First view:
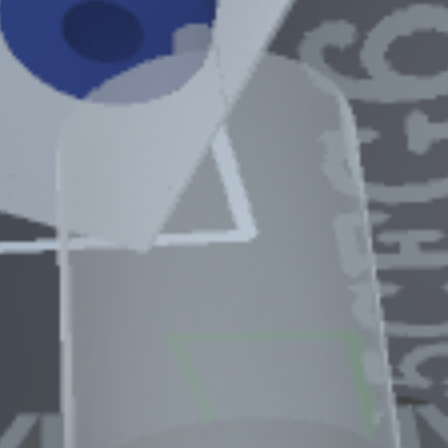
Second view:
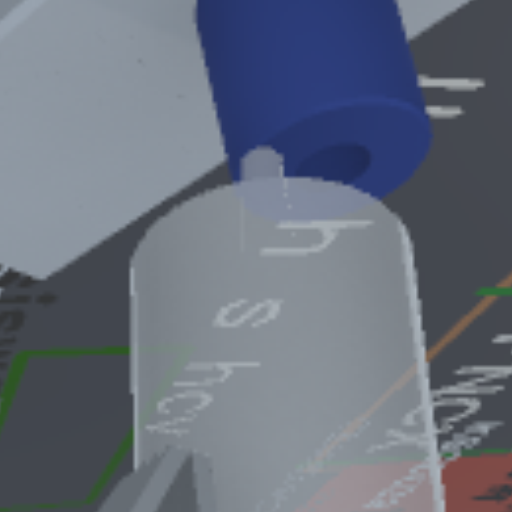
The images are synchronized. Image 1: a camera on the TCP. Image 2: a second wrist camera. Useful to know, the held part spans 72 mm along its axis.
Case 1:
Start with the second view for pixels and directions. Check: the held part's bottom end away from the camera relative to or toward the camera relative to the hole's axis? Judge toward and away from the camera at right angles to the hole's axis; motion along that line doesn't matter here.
Toward
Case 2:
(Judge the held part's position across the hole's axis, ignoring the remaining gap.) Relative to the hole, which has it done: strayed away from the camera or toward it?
toward
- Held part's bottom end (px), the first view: (194, 39)
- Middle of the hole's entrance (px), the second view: (332, 167)
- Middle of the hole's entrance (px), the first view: (102, 32)
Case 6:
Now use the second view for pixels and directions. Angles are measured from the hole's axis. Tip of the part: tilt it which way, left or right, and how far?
7° to the left
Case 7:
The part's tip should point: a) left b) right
a
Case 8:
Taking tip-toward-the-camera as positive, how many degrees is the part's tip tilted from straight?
-9 degrees
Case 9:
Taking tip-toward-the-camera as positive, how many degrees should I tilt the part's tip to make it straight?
9 degrees
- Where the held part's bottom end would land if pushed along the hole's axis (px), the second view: (260, 157)
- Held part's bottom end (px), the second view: (261, 161)
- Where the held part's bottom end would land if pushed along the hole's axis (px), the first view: (195, 34)
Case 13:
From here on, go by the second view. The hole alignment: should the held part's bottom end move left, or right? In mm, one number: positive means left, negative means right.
-6.1
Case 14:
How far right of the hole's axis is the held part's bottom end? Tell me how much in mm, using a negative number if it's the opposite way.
-6.1
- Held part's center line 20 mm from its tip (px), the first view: (210, 238)
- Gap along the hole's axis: 0.5 mm
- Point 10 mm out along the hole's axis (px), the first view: (82, 124)
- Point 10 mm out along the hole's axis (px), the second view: (357, 263)
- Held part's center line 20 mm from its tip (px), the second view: (275, 354)
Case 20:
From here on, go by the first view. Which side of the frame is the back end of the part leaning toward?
Right
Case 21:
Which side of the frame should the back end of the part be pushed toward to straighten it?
Left
